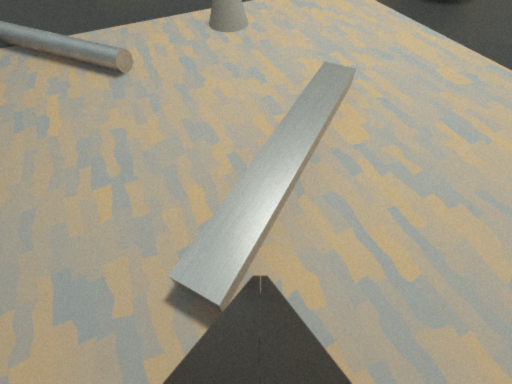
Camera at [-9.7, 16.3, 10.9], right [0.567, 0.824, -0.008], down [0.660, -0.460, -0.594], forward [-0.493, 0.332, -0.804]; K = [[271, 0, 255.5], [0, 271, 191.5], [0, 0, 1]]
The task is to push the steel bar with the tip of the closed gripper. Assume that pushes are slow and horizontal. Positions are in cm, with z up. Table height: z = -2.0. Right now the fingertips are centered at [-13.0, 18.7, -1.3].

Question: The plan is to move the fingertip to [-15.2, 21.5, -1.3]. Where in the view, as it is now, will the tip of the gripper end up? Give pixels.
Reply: [280, 215]

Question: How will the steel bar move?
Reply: It slides along with almost no turn.
